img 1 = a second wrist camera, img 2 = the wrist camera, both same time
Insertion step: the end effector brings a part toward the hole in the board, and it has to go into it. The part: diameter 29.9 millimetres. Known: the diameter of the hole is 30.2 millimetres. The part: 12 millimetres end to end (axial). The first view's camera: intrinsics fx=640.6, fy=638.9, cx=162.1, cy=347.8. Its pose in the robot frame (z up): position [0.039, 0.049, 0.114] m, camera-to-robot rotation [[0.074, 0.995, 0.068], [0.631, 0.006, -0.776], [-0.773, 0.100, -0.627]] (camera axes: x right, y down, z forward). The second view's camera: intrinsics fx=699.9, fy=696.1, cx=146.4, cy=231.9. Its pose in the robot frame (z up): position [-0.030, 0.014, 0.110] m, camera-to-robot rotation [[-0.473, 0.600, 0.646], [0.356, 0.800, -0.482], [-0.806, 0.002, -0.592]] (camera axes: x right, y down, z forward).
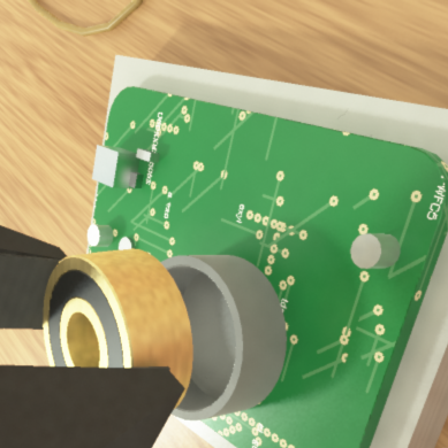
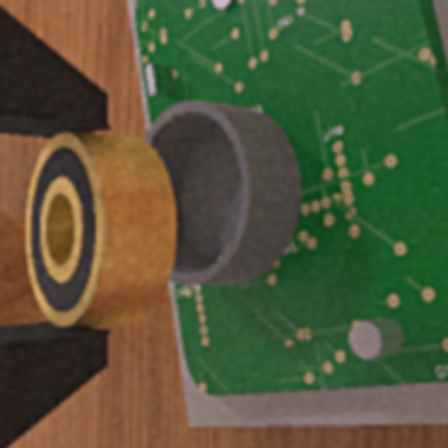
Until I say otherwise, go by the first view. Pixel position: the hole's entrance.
(182, 339)
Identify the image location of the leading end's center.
(140, 333)
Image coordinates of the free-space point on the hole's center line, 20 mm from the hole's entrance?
(102, 348)
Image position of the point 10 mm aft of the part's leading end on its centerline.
(90, 343)
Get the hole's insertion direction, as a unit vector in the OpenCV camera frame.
[0.77, -0.10, 0.63]
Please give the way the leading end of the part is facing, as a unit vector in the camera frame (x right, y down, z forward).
[0.81, -0.18, 0.56]
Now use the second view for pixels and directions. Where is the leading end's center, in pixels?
(126, 230)
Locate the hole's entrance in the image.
(183, 193)
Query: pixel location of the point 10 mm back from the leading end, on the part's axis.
(68, 229)
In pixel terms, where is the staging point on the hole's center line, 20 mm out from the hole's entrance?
(92, 190)
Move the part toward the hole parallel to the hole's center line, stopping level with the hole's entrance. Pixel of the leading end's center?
(214, 230)
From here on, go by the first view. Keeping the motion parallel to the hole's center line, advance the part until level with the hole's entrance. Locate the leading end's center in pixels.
(216, 325)
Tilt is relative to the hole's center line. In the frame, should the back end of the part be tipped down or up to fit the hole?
up
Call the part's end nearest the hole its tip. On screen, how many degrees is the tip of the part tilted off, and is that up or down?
4°, up
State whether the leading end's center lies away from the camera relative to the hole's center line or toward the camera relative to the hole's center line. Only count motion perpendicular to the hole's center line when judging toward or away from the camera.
Toward
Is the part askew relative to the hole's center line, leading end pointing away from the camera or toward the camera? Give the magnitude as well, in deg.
4° toward
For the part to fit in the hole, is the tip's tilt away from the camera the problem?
No
